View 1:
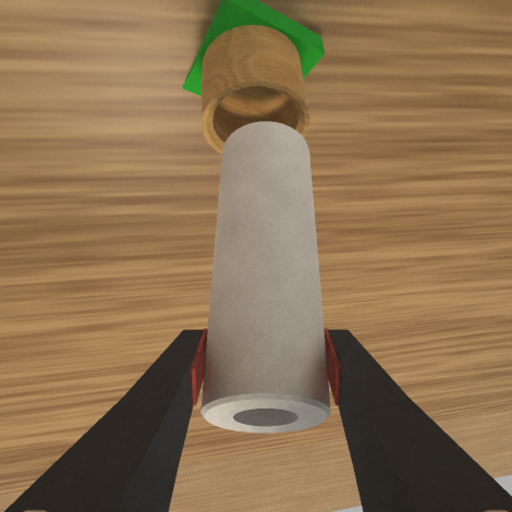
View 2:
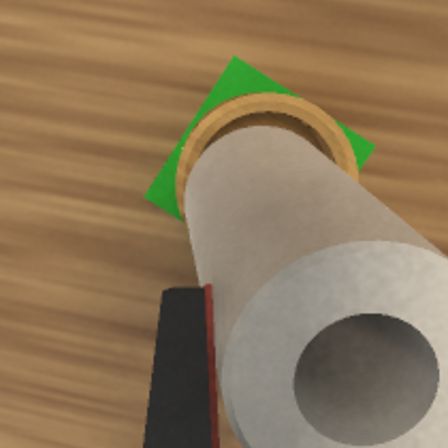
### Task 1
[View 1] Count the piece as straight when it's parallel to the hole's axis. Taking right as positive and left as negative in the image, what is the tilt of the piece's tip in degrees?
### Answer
4°
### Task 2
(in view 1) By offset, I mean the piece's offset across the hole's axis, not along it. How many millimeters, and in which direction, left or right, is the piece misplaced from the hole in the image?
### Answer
2.3 mm, right
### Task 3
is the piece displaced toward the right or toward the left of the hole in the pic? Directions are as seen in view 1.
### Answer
toward the right
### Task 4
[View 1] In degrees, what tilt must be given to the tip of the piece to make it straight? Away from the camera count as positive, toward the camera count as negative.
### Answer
-6°
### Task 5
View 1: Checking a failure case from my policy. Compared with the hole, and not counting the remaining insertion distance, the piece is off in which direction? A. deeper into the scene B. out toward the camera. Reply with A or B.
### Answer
B
